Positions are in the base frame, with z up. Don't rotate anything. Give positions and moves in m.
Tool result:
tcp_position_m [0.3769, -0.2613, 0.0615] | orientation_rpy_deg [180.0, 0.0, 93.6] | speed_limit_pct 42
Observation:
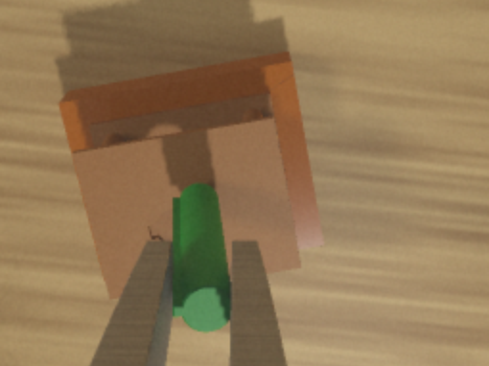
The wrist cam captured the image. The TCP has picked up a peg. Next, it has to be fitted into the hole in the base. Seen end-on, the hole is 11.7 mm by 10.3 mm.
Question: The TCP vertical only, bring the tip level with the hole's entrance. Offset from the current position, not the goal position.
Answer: [0.0000, 0.0000, -0.0028]

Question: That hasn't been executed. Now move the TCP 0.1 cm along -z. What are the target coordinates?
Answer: [0.3769, -0.2613, 0.0605]
